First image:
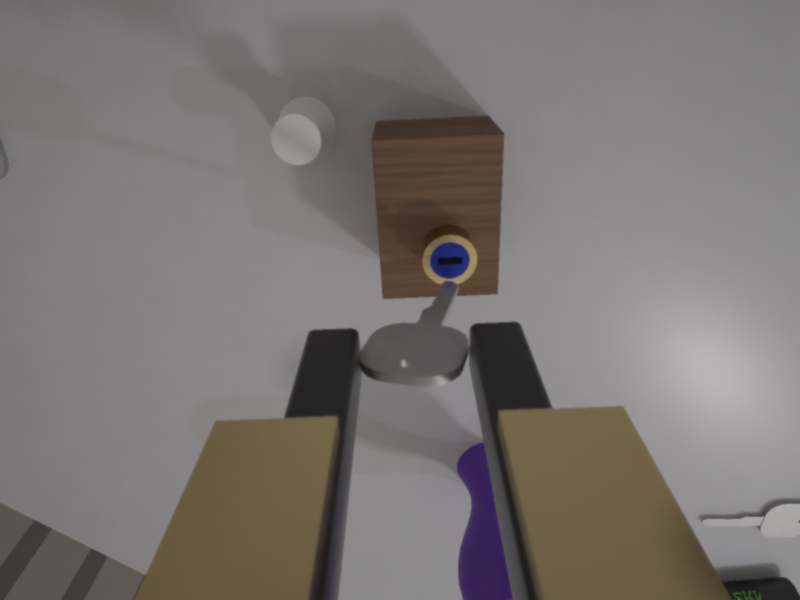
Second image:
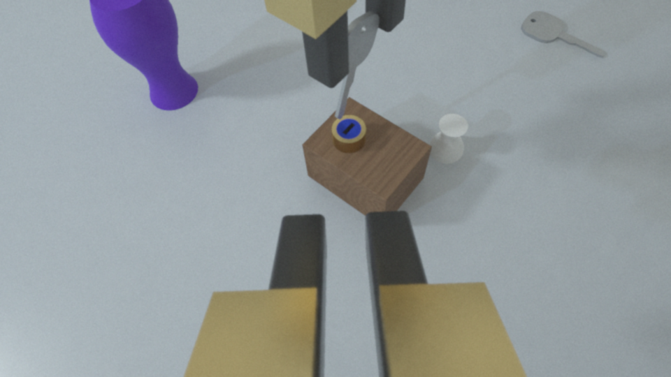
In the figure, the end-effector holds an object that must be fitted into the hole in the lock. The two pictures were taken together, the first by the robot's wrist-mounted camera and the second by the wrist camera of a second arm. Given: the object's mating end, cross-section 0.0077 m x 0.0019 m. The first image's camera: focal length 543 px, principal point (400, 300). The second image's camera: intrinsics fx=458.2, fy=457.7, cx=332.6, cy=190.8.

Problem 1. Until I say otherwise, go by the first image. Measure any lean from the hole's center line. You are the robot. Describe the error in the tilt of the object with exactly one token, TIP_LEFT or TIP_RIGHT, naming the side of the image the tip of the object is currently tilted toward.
TIP_RIGHT
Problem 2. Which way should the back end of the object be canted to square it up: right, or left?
It should be canted right.
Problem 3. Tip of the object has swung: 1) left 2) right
2
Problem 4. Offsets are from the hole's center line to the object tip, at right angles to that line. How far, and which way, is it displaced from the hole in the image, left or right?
1.7 mm left
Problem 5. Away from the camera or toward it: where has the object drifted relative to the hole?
Away from it
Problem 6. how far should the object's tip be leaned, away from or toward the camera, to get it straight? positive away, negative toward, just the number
-6°
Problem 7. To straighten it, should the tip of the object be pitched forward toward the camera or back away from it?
The tip should be pitched forward toward the camera.
